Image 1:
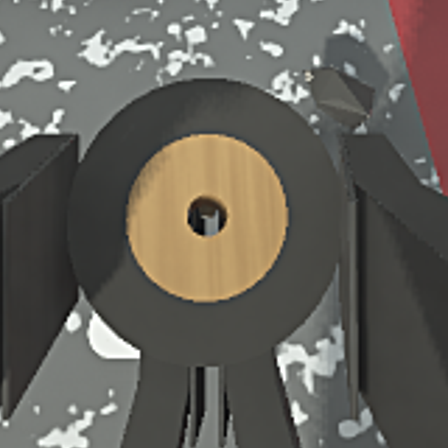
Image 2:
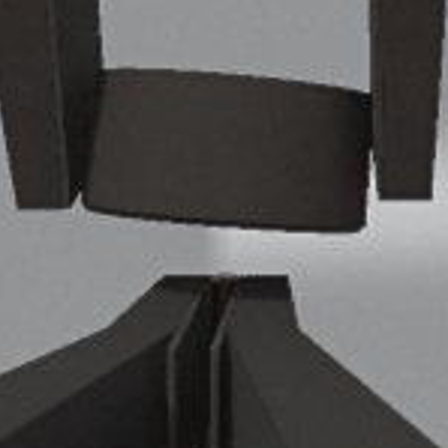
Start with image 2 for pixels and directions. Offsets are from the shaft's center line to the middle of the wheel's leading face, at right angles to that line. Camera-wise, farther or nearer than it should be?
Nearer
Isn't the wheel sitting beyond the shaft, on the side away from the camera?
No
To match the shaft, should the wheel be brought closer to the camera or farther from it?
Farther
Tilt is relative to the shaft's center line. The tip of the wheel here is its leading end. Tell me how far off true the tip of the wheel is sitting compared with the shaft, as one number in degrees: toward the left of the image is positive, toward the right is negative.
5°
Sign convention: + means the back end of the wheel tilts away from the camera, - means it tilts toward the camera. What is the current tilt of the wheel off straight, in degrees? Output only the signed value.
+9
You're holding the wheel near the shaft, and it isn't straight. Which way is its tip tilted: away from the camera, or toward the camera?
toward
